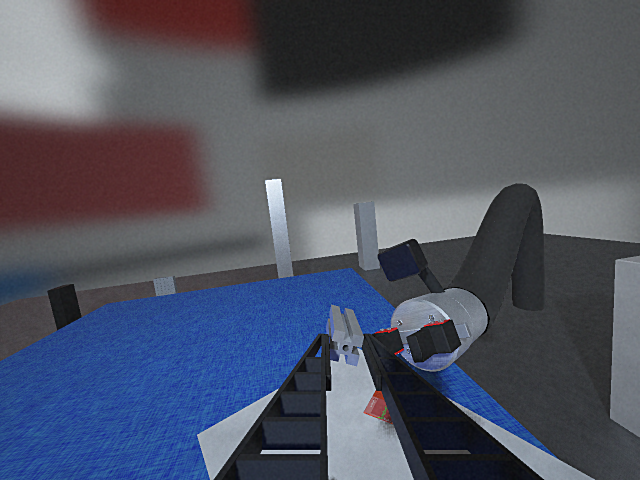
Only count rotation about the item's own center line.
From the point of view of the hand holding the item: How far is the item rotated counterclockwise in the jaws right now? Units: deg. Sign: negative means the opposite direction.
-13.5
